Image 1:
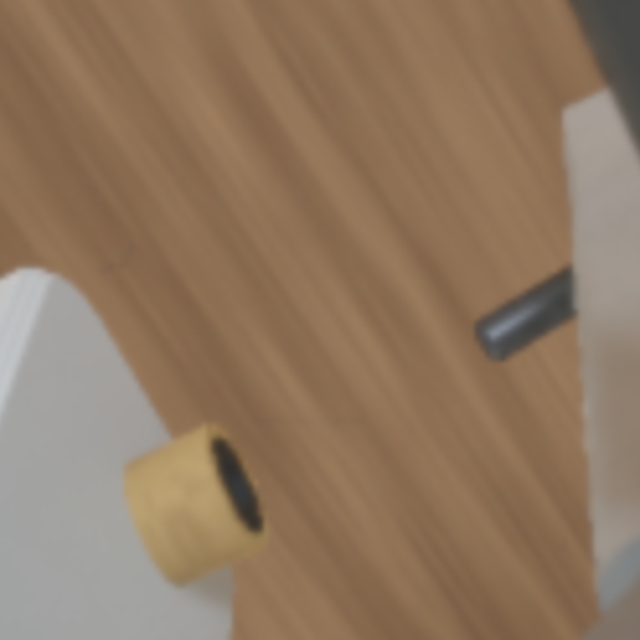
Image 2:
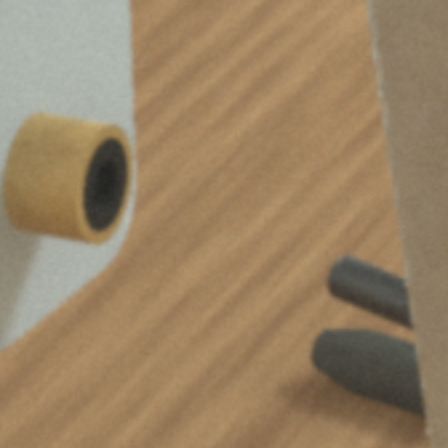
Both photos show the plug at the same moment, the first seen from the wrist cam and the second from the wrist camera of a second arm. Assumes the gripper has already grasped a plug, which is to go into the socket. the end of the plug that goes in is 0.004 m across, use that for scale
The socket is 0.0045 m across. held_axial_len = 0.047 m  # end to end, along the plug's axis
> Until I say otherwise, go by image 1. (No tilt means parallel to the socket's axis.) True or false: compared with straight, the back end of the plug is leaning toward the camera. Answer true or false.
false
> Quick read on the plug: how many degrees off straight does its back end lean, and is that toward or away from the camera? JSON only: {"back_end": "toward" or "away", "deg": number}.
{"back_end": "away", "deg": 12}
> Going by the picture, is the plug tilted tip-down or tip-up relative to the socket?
tip-down
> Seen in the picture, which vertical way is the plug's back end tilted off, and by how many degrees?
Up, 6°
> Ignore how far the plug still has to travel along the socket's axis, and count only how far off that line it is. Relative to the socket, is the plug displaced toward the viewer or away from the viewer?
Away from the viewer
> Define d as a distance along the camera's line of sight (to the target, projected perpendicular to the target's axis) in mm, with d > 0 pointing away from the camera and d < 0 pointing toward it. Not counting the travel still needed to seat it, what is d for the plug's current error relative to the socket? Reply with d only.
4.2
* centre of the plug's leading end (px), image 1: [482, 345]
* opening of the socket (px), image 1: [237, 485]
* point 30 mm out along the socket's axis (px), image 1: [577, 323]
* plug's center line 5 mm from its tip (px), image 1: [534, 314]
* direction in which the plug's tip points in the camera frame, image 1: [-0.85, 0.49, -0.20]
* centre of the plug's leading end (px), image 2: [333, 273]
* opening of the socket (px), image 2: [105, 184]
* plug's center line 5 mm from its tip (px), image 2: [385, 294]
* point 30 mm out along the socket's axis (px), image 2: [419, 239]
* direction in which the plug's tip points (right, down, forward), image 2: [-0.91, -0.39, 0.17]
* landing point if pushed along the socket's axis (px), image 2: [106, 232]
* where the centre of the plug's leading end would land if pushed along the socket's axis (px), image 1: [240, 460]
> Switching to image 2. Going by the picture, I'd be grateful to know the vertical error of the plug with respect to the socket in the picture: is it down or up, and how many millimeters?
Down, 4.1 mm
